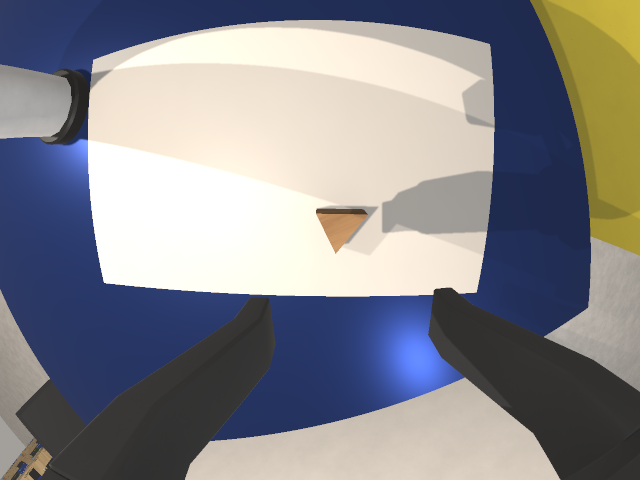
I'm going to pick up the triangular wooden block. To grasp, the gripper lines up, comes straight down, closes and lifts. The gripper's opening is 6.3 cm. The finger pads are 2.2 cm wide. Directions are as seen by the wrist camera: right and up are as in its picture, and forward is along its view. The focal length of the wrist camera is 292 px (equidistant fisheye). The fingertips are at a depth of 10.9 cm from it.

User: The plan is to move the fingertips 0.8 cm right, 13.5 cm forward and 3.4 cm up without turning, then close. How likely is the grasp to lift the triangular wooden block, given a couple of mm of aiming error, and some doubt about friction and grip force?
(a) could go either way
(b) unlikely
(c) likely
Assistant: a

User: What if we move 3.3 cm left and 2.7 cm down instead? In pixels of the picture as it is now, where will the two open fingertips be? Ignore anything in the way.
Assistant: (201, 377) and (348, 380)

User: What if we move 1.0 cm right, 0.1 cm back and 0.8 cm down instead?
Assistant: (298, 342) and (452, 330)

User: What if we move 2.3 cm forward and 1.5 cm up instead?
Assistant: (280, 278) and (415, 271)

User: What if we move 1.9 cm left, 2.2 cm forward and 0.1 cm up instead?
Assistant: (240, 306) and (375, 302)

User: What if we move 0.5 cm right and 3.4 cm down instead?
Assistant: (287, 397) and (433, 386)

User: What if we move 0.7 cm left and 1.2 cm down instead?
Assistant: (256, 350) and (412, 343)

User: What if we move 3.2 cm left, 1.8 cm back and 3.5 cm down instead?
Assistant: (189, 412) and (353, 419)

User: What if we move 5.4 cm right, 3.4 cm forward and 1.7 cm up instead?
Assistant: (389, 270) and (494, 262)
